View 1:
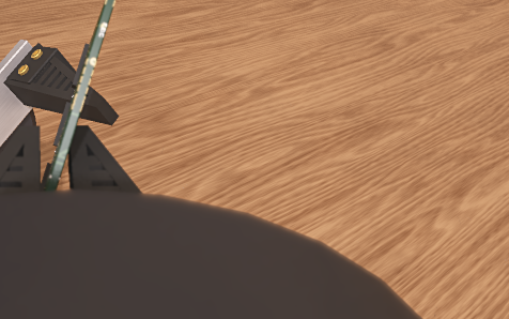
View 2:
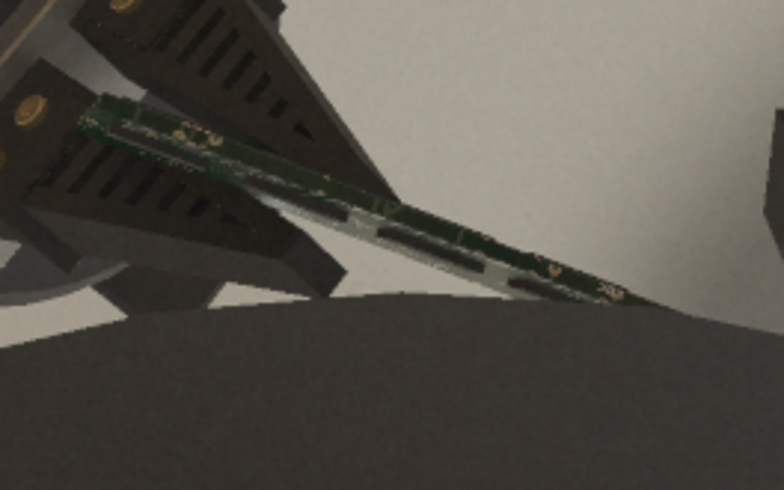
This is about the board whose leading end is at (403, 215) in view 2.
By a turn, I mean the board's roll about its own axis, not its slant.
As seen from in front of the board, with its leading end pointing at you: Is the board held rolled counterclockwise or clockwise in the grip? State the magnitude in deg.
18.5 degrees counterclockwise
